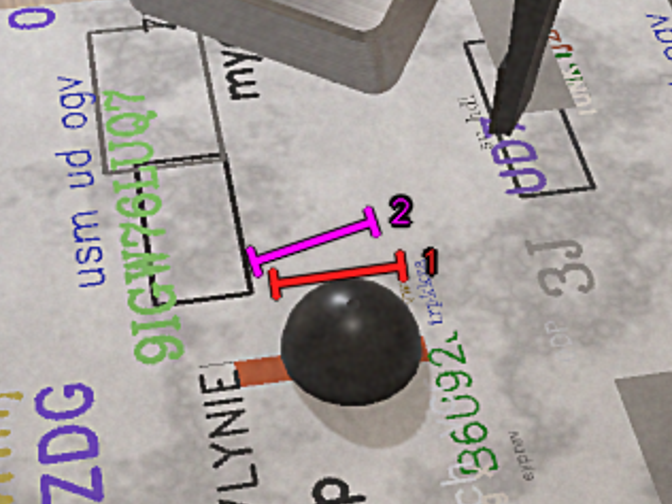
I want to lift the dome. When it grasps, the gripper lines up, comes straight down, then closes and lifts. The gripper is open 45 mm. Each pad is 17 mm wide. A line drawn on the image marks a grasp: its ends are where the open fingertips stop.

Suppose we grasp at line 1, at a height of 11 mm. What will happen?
It slips out as the fingers close.
